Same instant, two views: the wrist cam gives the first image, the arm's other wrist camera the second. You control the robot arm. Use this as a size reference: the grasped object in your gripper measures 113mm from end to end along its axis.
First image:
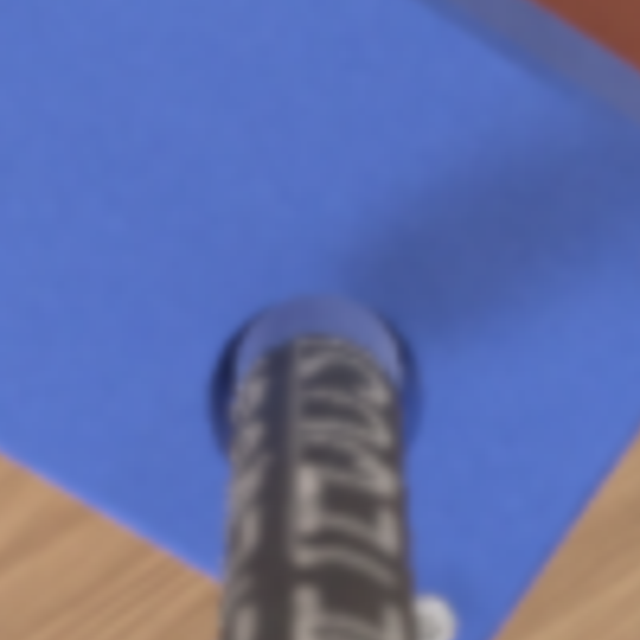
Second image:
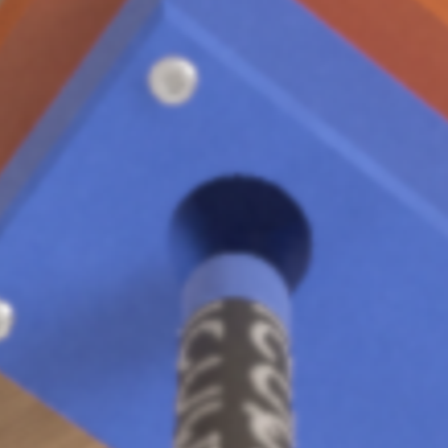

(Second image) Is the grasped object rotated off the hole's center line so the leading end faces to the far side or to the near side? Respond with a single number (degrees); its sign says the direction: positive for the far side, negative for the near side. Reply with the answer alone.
0
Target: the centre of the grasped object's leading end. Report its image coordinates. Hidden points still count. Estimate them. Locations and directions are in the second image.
x=235, y=300
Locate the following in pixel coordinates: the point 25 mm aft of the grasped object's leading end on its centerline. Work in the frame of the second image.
x=233, y=410
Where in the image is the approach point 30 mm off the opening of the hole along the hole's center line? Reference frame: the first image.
x=344, y=544
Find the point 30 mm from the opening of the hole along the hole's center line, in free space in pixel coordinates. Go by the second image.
x=219, y=366
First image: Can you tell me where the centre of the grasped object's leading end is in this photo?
x=318, y=367
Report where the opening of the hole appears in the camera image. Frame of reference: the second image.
x=239, y=244
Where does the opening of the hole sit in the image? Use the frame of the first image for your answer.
x=316, y=401
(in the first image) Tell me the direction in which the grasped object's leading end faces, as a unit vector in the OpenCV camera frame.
[0.00, -0.37, 0.93]
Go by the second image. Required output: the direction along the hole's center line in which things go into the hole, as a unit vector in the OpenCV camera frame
[0.07, -0.54, 0.84]
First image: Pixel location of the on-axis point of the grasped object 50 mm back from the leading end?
x=318, y=618
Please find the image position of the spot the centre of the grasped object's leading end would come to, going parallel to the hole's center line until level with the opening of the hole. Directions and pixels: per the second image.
x=238, y=281
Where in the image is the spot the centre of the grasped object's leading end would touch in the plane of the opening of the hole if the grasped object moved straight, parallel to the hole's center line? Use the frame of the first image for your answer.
x=313, y=346
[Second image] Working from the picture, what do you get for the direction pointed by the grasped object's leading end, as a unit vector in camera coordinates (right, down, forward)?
[0.01, -0.56, 0.83]
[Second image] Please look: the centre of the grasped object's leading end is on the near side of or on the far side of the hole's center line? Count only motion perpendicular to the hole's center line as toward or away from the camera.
Far side
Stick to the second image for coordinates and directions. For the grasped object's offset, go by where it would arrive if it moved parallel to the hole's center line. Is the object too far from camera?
Yes
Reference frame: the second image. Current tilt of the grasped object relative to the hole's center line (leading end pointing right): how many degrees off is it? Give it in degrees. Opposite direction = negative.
-4
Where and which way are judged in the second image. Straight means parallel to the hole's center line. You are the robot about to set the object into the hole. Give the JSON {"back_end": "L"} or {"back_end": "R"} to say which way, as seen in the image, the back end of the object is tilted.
{"back_end": "R"}
